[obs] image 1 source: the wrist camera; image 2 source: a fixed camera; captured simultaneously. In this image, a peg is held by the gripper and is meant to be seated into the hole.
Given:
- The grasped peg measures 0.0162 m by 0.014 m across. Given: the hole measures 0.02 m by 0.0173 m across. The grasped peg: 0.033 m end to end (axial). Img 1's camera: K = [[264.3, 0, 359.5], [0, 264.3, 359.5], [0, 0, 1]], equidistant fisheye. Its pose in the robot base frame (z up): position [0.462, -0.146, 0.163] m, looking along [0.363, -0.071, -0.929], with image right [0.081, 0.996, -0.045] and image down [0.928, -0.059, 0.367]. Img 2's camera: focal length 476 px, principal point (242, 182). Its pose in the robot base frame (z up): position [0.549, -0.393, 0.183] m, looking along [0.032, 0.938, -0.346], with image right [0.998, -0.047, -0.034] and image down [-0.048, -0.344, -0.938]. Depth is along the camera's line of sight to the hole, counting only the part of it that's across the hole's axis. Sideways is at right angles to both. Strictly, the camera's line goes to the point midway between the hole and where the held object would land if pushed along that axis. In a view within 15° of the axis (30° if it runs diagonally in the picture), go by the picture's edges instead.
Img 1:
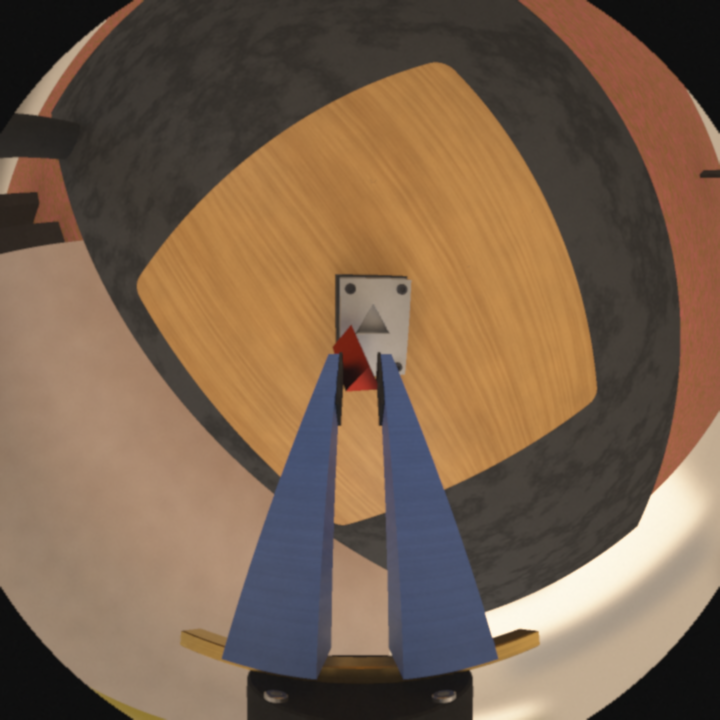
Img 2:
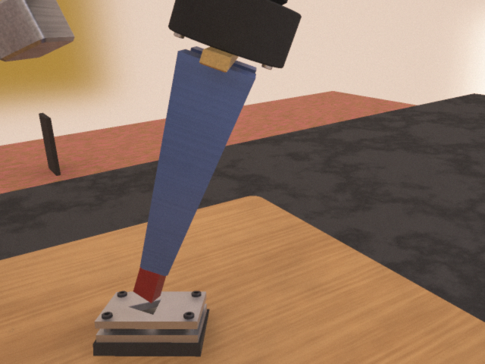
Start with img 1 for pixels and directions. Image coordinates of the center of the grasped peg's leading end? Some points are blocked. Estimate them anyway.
(348, 339)

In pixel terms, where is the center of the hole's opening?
(372, 323)

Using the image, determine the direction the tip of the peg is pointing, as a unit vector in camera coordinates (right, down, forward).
[-0.25, -0.62, 0.74]

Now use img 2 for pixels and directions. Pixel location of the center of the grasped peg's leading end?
(148, 296)

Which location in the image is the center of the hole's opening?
(147, 306)

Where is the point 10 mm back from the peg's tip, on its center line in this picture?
(153, 280)

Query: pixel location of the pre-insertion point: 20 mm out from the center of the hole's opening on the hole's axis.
(145, 275)

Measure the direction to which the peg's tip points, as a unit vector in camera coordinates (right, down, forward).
[-0.28, 0.96, 0.05]

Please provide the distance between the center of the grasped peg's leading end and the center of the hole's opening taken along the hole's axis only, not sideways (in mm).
13 mm

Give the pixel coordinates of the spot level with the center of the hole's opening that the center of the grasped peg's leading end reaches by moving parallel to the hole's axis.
(149, 318)

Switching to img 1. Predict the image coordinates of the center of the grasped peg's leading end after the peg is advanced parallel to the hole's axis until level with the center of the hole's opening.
(346, 332)

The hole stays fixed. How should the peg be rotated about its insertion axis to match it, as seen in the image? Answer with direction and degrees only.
counterclockwise 6.1 degrees

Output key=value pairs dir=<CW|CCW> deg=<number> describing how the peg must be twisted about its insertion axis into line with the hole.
dir=CCW deg=6.1

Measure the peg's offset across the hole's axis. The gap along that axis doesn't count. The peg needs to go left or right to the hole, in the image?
Right

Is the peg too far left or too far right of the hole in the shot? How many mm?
Left, 16 mm

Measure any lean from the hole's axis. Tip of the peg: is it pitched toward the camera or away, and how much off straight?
Toward, 19.7°

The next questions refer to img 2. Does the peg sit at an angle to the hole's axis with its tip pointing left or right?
left

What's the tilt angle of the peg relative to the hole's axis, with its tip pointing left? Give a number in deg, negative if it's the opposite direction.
19.3
